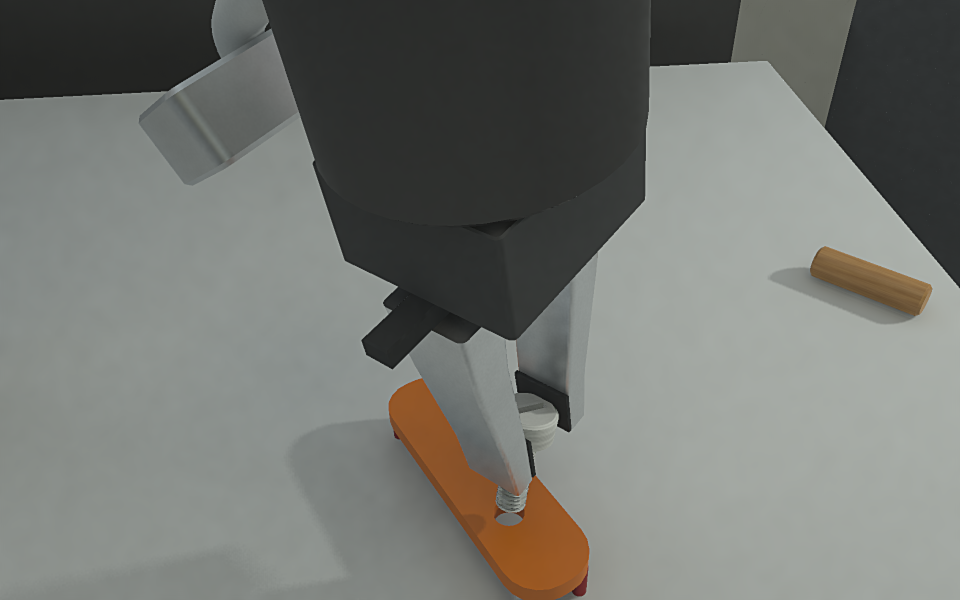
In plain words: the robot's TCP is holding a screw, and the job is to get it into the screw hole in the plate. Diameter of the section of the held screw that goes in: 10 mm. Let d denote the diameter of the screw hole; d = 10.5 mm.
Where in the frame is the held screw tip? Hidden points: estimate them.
(510, 503)
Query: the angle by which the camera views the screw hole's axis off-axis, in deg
37°
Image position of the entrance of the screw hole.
(508, 512)
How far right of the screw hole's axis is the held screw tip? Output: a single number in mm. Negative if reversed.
0.5
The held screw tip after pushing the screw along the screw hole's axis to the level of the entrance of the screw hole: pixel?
(510, 517)
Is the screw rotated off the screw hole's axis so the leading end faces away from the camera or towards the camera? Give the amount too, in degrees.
Towards, 11°
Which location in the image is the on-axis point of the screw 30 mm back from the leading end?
(524, 428)
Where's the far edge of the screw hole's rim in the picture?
(508, 499)
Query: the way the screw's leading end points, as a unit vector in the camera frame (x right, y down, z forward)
[-0.13, 0.88, 0.46]
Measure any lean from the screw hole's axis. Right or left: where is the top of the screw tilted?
right
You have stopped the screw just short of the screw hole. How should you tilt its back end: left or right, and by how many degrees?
Left, 9°
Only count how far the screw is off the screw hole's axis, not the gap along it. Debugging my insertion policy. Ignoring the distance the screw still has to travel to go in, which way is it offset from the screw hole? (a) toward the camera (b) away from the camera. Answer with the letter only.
a
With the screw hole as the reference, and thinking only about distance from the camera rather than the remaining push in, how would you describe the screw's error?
Closer to the camera than the target
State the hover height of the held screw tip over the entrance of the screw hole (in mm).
7.3 mm
